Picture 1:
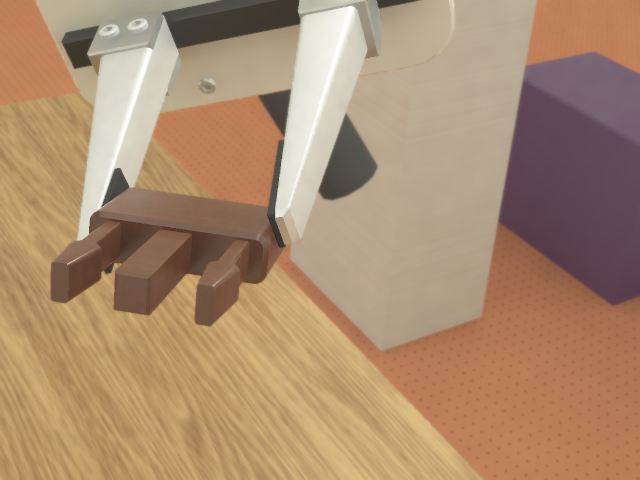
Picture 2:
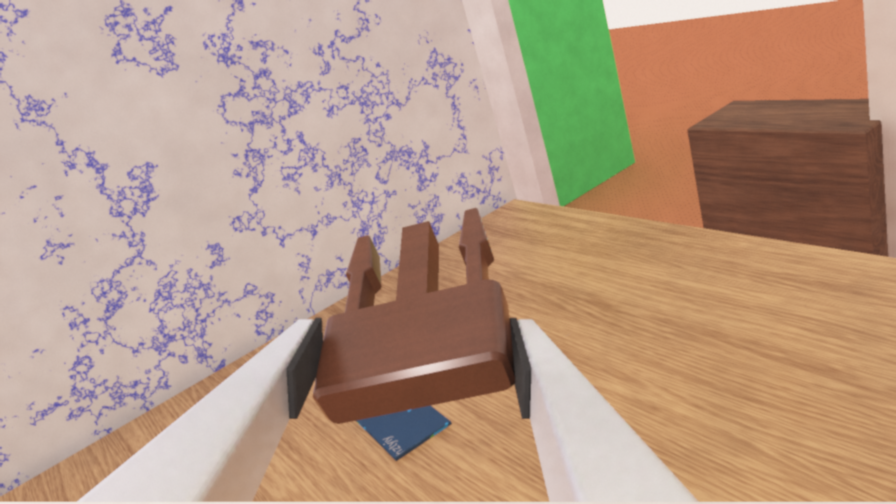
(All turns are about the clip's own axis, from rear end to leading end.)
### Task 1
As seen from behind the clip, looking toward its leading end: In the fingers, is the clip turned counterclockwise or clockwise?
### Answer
Counterclockwise

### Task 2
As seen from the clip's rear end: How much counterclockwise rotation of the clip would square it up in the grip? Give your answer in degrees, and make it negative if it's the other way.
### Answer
-17

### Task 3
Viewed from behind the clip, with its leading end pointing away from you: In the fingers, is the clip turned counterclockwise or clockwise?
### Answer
Counterclockwise

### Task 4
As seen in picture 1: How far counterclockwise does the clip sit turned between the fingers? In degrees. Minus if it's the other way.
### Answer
-17
